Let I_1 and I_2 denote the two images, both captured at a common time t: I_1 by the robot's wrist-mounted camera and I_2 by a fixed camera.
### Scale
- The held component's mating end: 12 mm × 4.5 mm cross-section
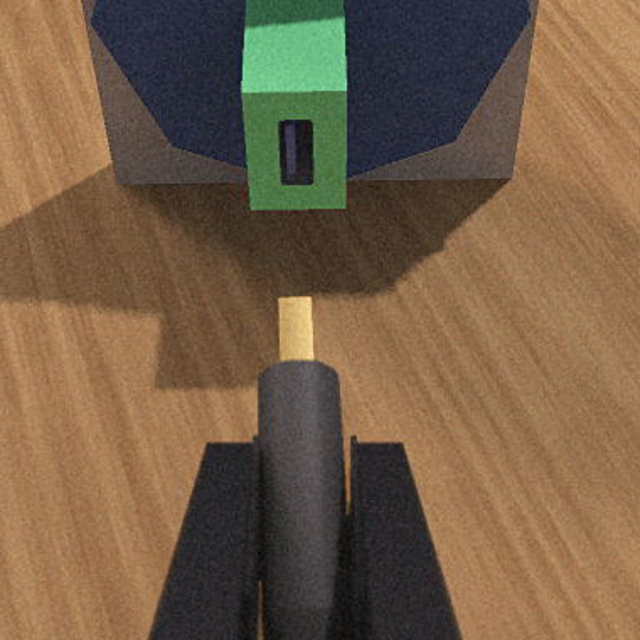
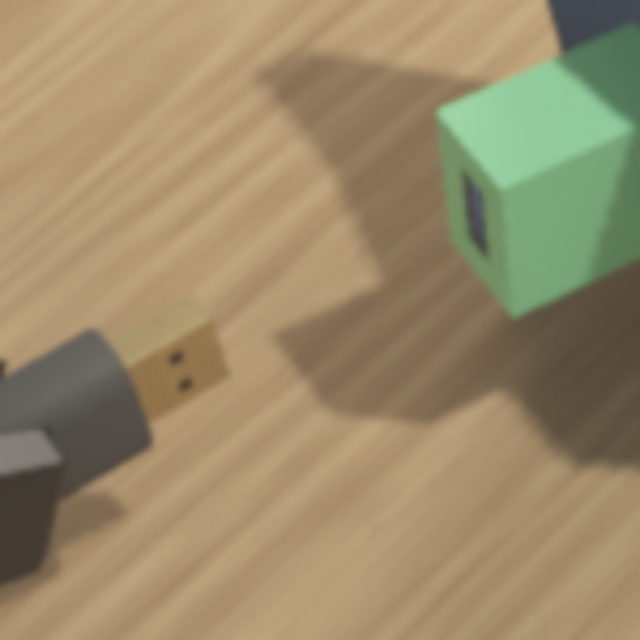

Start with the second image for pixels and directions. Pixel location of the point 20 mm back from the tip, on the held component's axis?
[65, 420]

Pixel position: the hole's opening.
[475, 215]

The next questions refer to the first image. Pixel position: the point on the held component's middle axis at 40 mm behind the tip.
[306, 598]

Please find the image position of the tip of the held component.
[295, 323]

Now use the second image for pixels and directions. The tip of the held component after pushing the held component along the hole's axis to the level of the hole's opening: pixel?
[475, 213]

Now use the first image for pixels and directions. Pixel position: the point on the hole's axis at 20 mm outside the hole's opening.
[295, 243]

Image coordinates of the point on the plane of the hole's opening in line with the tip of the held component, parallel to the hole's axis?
[296, 151]

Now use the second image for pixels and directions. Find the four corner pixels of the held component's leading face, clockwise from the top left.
[193, 292], [212, 316], [232, 377], [213, 353]

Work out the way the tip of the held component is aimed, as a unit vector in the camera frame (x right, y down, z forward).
[0.81, -0.51, 0.30]

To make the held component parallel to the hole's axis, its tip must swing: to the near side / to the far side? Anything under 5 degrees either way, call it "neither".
neither

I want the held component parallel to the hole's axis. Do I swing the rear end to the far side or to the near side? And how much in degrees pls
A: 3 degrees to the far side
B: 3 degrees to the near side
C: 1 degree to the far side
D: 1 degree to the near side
B

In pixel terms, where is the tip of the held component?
[212, 335]

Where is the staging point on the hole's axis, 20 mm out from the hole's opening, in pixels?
[330, 282]

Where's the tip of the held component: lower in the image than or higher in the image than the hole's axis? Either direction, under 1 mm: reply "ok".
ok

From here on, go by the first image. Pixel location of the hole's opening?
[296, 153]

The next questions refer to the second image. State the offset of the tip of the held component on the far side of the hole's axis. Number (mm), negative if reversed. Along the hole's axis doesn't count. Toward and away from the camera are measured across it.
-0.2

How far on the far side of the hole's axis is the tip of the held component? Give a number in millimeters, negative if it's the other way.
-0.2

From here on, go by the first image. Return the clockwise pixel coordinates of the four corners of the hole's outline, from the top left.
[277, 120], [312, 119], [314, 185], [280, 185]

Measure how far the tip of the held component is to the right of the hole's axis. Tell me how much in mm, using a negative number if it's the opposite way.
0.0

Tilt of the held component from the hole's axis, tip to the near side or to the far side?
Near side
